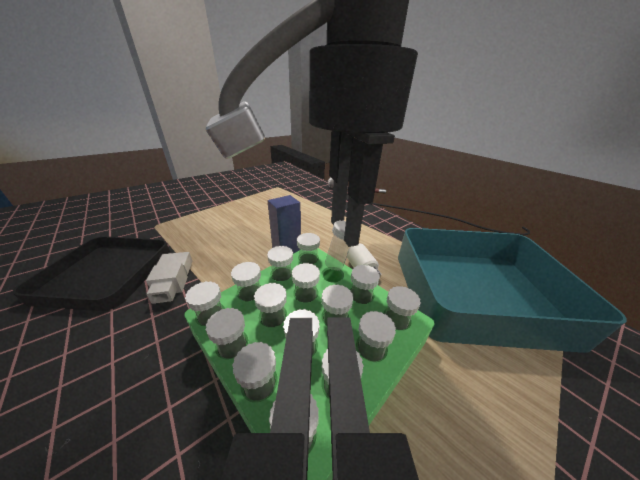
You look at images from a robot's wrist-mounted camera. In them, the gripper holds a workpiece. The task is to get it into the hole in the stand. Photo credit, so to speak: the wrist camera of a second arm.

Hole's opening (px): (332, 274)
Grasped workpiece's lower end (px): (333, 264)
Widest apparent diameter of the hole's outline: 20 px
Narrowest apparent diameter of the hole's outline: 13 px
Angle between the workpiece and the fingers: 11.7°
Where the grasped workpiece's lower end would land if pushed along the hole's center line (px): (333, 270)
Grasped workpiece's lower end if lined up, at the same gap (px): (333, 268)
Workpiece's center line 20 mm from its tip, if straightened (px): (334, 252)
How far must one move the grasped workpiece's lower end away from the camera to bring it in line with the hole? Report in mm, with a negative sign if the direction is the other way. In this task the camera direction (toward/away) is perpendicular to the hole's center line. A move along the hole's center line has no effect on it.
-7.5
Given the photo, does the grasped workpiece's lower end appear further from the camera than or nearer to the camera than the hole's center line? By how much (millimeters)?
7.5 mm further
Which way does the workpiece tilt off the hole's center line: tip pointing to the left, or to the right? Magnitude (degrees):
11.4° left
